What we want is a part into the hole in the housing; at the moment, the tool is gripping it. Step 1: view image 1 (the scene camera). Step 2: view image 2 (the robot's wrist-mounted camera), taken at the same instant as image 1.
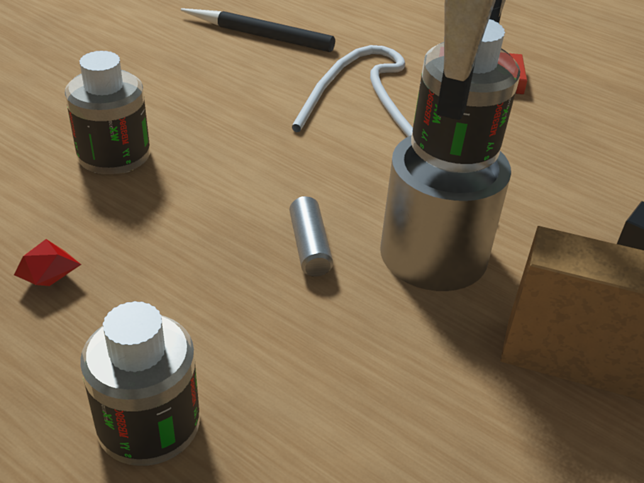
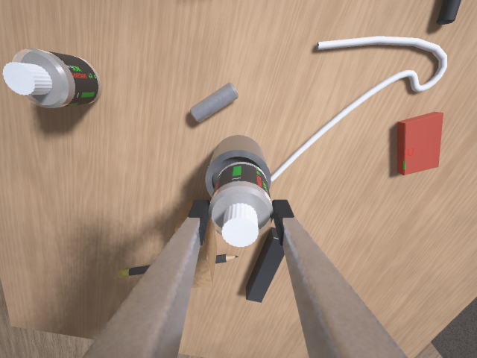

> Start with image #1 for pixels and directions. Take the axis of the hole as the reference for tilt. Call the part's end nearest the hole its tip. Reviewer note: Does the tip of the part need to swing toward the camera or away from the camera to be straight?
The tip needs to swing 2° toward the camera.
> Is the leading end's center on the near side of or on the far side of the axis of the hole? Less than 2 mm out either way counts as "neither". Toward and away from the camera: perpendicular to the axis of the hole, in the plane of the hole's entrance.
Far side
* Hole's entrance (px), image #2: (238, 181)
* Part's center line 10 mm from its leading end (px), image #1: (459, 126)
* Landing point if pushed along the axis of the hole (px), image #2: (241, 181)
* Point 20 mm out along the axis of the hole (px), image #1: (460, 118)
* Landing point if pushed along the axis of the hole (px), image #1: (452, 159)
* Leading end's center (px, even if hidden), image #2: (241, 184)
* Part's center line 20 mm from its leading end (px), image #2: (241, 199)
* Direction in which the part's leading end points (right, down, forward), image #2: [0.03, -0.41, 0.91]
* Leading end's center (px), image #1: (454, 148)
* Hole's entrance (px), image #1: (451, 163)
